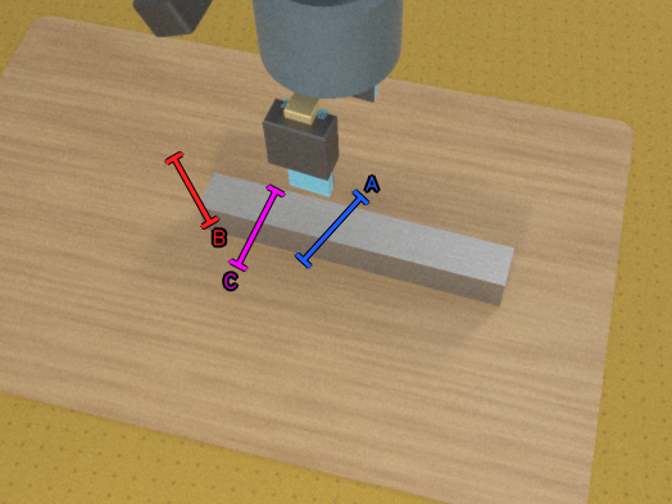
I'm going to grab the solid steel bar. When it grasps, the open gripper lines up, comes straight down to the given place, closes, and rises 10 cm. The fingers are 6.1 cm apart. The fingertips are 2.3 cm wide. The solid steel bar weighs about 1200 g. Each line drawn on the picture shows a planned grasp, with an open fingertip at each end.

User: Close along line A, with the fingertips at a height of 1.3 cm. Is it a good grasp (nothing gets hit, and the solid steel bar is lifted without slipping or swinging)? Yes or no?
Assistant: No
